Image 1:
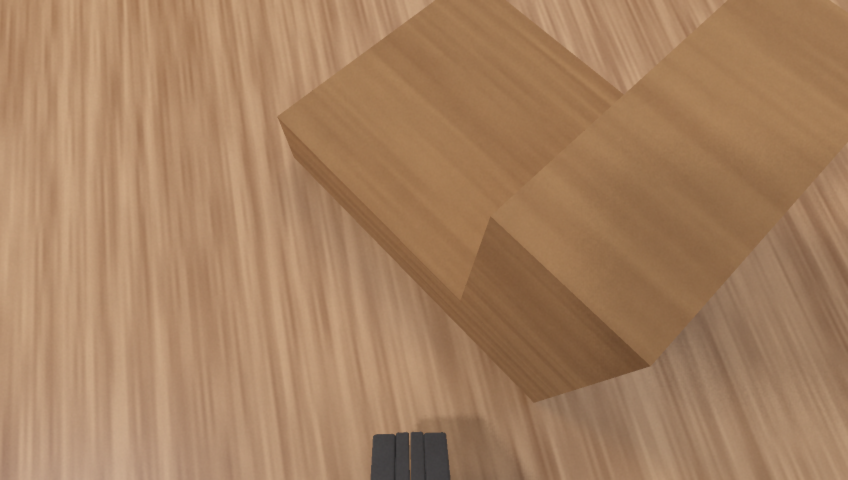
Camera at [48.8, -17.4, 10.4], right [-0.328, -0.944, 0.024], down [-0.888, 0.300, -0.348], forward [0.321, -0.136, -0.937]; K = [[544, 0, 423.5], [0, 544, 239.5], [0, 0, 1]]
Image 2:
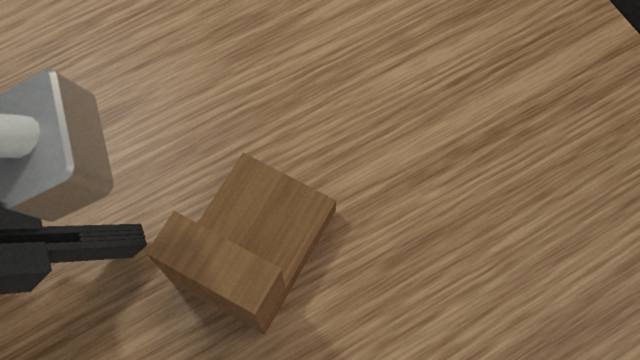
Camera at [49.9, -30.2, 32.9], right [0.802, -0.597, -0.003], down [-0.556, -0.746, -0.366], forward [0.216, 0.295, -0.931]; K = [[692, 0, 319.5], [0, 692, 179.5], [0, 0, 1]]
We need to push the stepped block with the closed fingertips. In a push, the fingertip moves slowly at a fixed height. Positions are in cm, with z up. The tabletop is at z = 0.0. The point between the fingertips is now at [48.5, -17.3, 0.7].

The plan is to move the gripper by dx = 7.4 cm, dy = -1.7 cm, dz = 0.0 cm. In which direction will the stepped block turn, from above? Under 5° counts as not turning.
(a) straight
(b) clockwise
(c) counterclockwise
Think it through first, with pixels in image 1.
The push goes from [410, 462] to [374, 81].
In image 1, it goes mostly up.
The center of mass is at [551, 182]. Projected to the push's height, it's at [536, 209].
The push's line passes left of the center of mass.
Pushing up, left of the center of mass, turns it clockwise.
Answer: b

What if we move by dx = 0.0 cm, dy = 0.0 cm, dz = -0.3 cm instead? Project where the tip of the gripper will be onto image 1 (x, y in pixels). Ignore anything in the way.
[410, 461]
